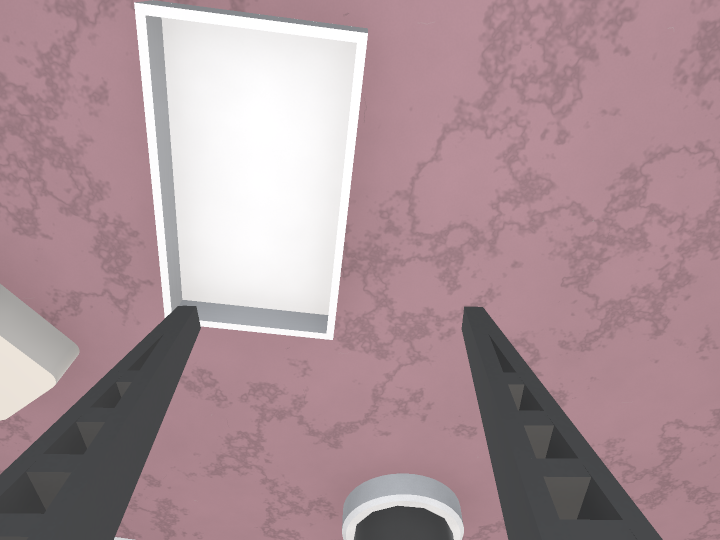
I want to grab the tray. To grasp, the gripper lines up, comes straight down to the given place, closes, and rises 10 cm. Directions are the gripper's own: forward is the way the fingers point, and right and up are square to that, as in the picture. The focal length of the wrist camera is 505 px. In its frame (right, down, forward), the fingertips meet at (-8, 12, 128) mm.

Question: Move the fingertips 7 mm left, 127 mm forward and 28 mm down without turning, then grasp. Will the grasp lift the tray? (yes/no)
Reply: yes

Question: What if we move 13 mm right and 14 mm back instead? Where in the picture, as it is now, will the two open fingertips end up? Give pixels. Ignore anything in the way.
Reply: (236, 354) and (529, 355)

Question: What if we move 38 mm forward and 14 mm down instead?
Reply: (238, 283) and (440, 284)
